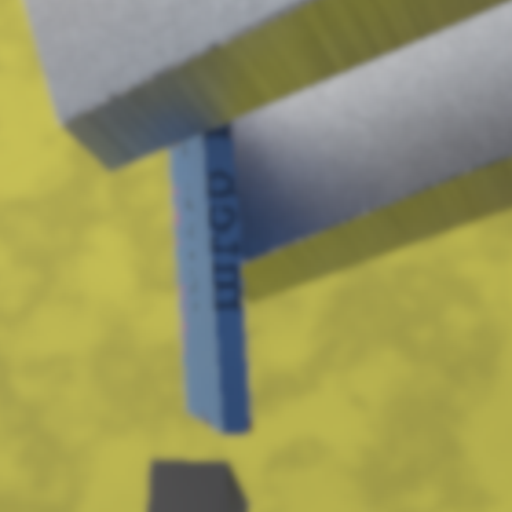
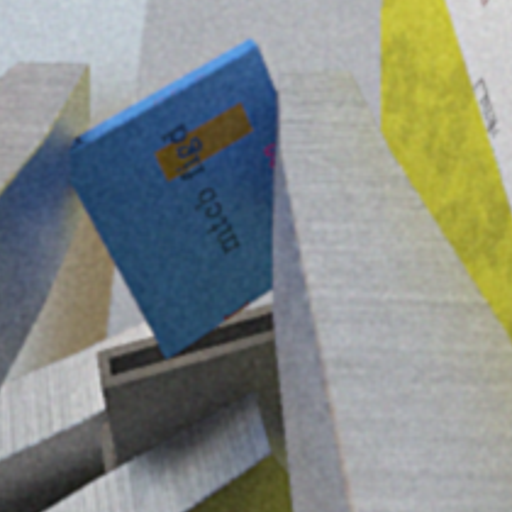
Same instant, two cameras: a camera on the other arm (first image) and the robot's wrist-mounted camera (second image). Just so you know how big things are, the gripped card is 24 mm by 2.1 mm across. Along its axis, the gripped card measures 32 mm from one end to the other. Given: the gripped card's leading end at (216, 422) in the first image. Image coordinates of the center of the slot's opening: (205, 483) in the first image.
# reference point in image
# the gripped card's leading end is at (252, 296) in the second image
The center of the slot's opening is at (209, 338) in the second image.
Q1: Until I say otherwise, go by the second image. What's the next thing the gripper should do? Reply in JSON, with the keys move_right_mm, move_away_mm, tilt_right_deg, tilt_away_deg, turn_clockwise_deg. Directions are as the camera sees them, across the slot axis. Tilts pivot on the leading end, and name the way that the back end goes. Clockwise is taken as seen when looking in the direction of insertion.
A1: {"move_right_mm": -5.6, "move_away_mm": -0.6, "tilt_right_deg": 14, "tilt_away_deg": -4, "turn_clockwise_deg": 11}
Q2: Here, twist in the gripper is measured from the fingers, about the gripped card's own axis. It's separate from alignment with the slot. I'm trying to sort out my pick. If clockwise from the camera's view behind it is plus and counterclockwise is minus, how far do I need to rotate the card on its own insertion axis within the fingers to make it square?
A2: 27°
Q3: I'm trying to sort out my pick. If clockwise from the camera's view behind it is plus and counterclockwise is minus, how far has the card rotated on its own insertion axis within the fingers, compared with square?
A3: -27°
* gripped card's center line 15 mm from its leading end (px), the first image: (203, 232)
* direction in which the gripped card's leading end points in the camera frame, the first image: [0.06, 1.00, 0.05]
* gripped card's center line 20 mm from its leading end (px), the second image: (195, 176)
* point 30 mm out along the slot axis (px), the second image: (186, 154)
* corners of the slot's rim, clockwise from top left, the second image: (108, 357), (302, 303), (308, 320), (110, 376)
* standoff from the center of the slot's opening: 5.4 mm
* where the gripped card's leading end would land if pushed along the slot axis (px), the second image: (254, 327)
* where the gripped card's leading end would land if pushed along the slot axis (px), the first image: (213, 491)
